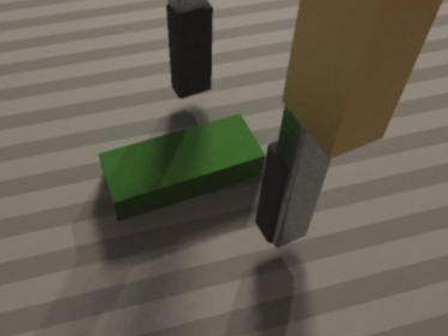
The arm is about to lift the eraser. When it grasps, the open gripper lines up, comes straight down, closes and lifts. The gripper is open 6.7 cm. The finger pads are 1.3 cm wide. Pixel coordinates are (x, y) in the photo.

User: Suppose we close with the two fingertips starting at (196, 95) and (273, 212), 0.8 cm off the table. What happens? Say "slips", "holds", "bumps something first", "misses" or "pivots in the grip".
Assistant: holds
